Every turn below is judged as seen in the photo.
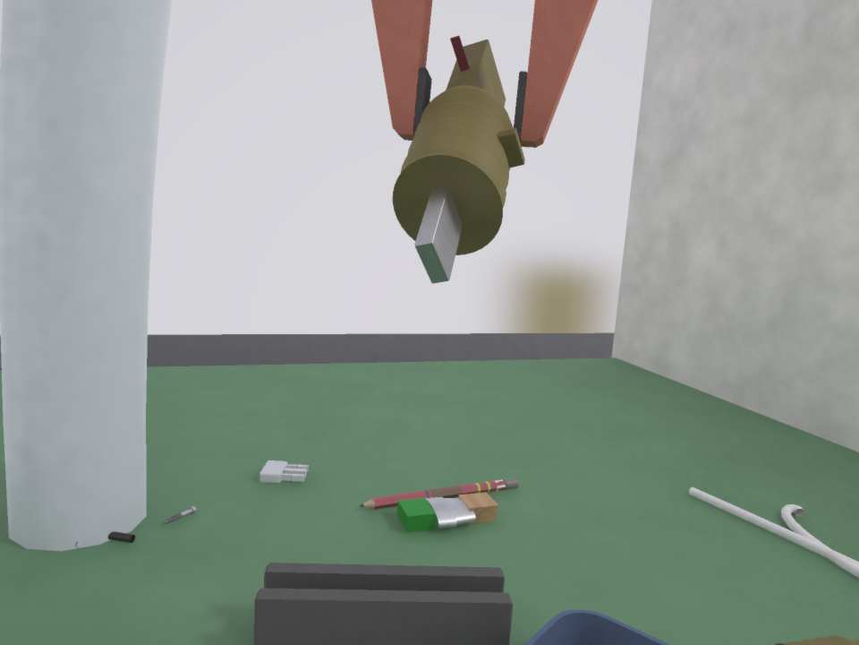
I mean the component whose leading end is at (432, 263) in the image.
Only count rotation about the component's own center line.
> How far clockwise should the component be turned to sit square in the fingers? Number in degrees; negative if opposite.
+18
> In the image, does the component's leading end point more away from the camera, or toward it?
Toward
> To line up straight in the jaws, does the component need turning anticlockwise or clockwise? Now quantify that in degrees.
Clockwise, 18°
